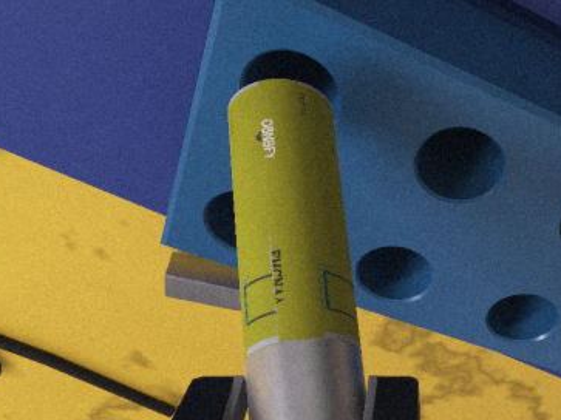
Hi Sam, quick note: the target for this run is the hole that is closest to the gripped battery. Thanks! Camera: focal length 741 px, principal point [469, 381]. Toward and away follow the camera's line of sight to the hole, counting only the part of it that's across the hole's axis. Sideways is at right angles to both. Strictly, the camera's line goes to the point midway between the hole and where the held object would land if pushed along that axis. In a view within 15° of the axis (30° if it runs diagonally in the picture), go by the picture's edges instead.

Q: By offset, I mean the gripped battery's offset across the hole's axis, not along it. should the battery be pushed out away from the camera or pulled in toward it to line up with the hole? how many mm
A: pushed out away from the camera, 6.0 mm

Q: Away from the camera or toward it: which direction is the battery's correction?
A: Away from the camera.

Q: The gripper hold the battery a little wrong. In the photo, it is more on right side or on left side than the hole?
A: Left side

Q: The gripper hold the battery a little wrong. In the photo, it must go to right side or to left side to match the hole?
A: Right side

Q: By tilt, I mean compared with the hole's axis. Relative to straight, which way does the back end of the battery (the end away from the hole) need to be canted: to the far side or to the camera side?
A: Camera side

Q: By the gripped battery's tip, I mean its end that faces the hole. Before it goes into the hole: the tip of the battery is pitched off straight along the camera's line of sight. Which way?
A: Toward the lens

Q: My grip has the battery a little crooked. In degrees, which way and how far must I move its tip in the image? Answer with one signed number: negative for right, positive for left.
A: -15°

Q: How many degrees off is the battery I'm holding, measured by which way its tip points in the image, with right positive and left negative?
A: -15°

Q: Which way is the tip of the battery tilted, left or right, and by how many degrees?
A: Left, 15 degrees
